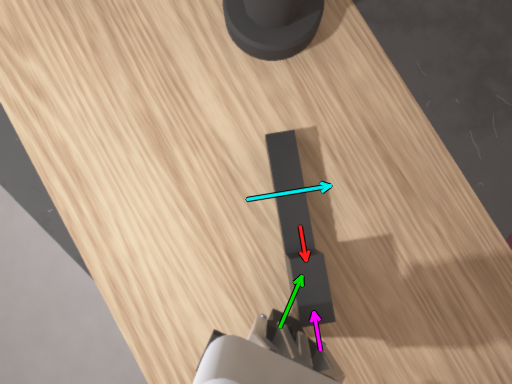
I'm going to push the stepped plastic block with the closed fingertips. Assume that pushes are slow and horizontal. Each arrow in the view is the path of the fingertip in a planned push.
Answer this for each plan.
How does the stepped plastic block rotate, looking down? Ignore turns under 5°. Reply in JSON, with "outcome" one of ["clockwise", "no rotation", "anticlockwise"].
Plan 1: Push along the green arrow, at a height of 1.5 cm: {"outcome": "anticlockwise"}
